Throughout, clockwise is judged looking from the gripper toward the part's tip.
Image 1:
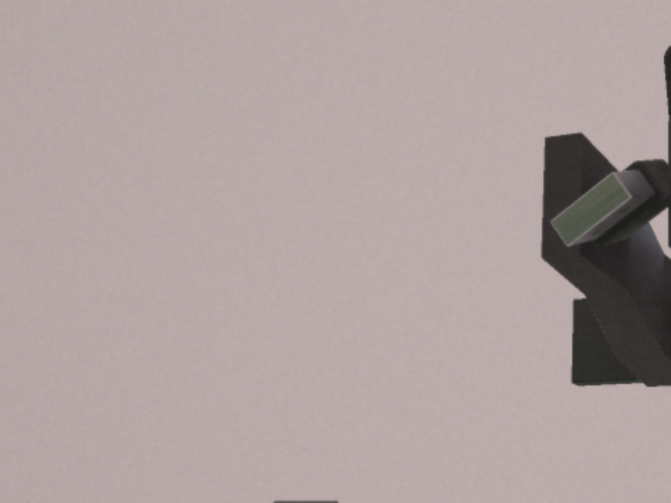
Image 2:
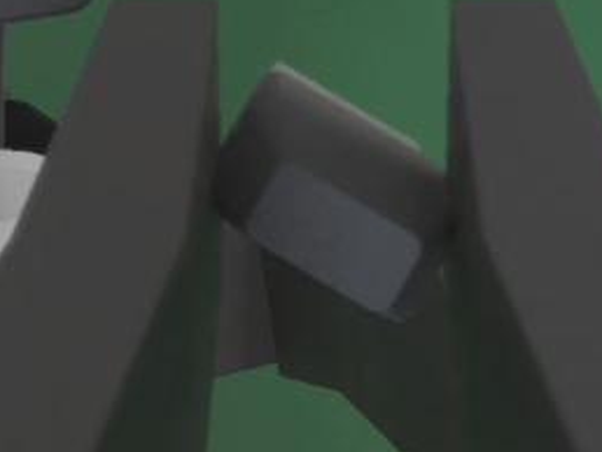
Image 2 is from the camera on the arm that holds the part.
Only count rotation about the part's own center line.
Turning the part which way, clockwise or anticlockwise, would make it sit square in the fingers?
Anticlockwise
